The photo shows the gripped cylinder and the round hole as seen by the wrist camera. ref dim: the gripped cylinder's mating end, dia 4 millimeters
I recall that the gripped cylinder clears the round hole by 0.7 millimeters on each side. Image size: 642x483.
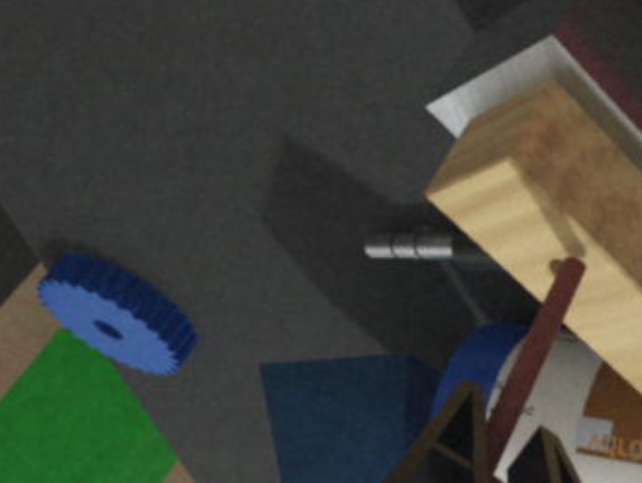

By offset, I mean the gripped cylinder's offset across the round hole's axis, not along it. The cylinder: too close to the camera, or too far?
Too close
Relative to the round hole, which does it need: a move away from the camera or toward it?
away
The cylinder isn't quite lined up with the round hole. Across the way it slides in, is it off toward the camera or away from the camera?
toward
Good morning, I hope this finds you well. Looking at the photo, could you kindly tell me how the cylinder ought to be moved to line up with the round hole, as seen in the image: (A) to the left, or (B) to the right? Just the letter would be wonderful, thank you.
A
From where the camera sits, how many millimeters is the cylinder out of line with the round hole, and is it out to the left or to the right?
1 mm, to the right
